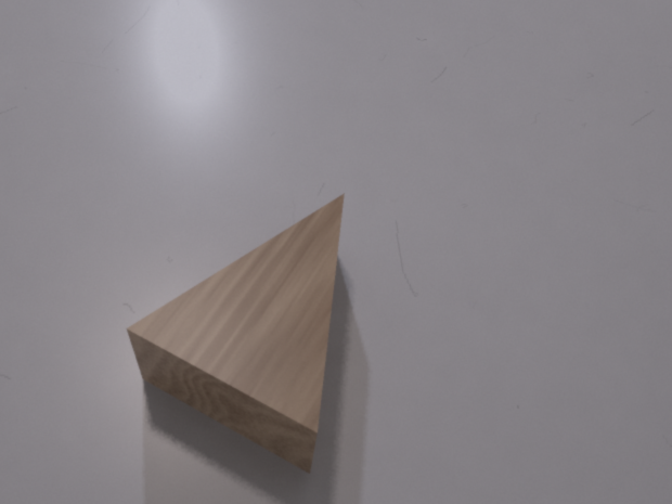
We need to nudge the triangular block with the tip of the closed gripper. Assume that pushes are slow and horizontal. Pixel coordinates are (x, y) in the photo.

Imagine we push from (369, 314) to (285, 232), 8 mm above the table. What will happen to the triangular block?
It slides, and turns counterclockwise by about 25° (seen from above).
